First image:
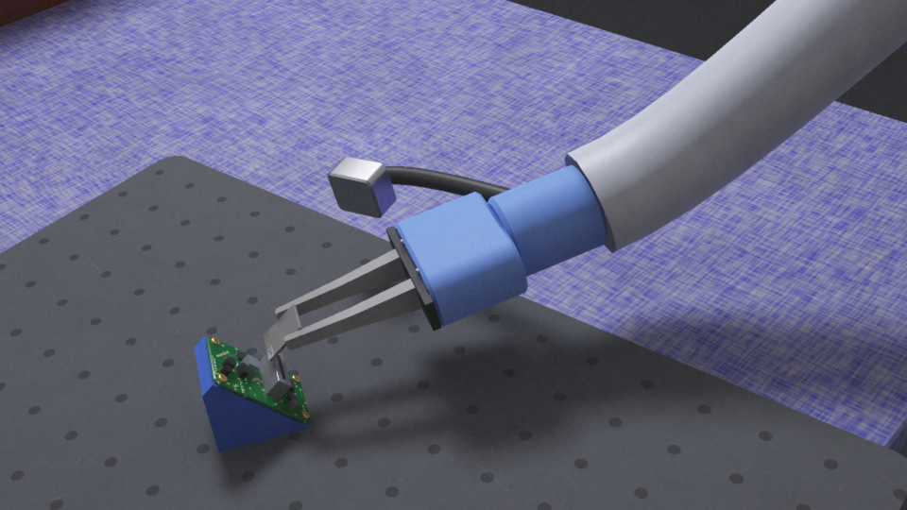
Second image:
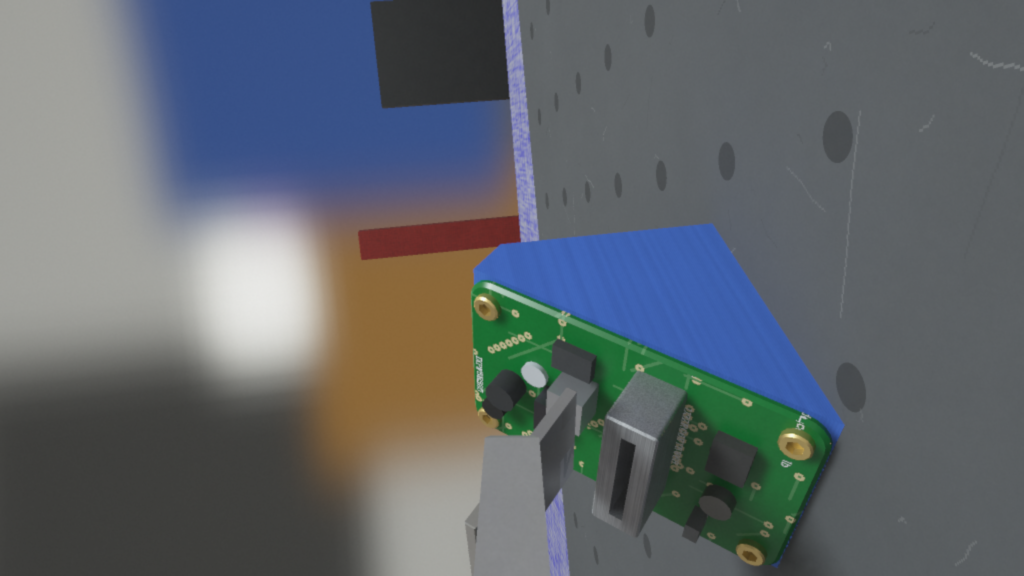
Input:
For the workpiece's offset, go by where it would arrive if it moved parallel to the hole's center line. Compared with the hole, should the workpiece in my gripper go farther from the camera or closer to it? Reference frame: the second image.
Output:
It should go farther from the camera.

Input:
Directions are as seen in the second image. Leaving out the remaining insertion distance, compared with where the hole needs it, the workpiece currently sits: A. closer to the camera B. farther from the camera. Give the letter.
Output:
A

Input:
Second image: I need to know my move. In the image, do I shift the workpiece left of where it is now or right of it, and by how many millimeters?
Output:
Right of it, 13.3 mm
